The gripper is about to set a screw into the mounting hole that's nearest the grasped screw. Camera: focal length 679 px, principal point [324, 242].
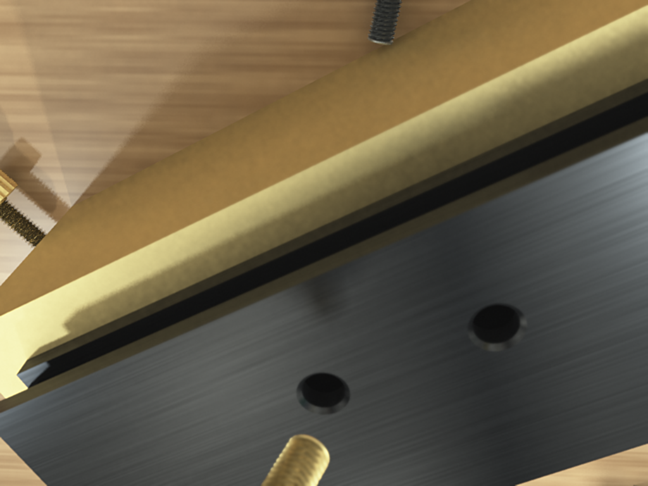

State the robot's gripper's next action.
Swing the screw's tail end 20.4 deg right, pivoting on its tip. Shift the screw 2 mm right and 7 mm away from the camera. Then push it straight in.

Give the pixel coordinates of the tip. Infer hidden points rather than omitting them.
[309, 451]

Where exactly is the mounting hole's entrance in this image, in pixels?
[323, 393]

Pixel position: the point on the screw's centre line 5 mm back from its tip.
[297, 471]

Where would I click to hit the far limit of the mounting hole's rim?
[321, 410]

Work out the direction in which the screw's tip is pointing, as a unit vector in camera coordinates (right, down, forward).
[0.40, -0.43, 0.81]

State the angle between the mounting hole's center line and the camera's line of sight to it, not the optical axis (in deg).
40.4

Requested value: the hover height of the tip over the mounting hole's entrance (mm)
24

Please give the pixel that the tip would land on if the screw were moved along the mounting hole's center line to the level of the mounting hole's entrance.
[317, 367]
